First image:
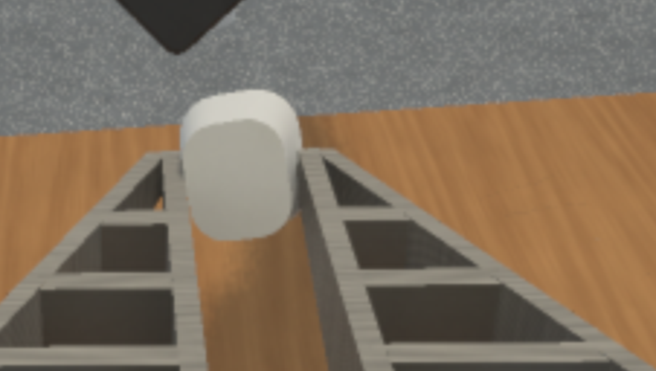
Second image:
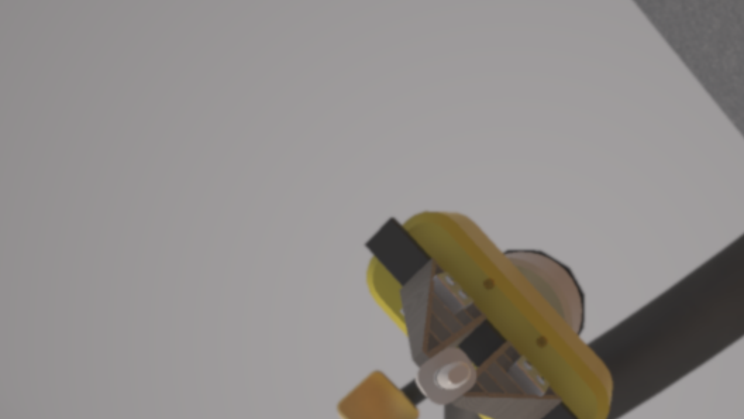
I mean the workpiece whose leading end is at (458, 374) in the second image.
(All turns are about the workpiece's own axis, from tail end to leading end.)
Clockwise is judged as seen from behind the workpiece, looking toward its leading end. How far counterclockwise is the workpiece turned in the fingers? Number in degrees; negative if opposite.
8
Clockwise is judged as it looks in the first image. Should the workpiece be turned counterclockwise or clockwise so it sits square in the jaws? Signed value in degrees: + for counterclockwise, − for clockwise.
-8
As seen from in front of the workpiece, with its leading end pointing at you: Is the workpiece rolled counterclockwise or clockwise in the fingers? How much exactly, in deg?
clockwise, 8°
